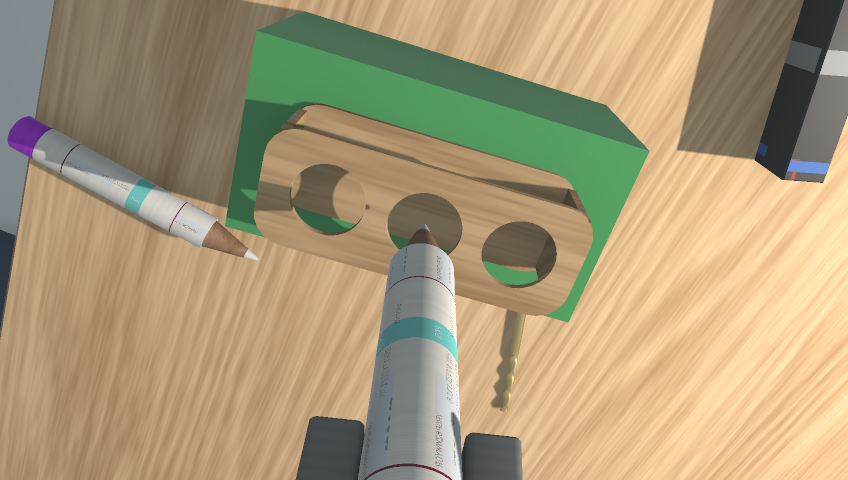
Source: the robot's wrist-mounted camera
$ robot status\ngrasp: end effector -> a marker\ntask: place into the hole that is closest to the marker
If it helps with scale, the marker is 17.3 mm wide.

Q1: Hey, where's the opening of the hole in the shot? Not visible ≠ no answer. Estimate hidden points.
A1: [424, 228]
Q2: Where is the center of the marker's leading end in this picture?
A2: [423, 226]
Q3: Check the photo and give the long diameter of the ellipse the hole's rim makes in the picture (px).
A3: 76
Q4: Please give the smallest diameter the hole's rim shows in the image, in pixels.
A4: 69
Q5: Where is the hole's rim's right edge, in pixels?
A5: [462, 233]
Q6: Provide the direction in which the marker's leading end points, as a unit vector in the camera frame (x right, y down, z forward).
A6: [0.02, -0.46, 0.89]
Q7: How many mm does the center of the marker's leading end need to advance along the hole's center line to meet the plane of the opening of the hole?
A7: 9.5 mm
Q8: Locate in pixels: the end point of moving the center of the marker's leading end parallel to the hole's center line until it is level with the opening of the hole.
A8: [425, 213]
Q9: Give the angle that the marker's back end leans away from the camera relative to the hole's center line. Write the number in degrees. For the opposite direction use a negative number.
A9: 2
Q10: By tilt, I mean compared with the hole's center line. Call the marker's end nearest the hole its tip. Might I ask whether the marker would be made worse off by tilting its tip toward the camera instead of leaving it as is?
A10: Yes
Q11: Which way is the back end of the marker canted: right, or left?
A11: It's canted right.
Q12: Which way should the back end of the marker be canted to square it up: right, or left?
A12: It should be canted left.
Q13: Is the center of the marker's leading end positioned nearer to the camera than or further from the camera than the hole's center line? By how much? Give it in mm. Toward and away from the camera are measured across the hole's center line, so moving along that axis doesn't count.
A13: 5.1 mm nearer
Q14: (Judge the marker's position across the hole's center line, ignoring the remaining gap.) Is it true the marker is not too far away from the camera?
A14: Yes
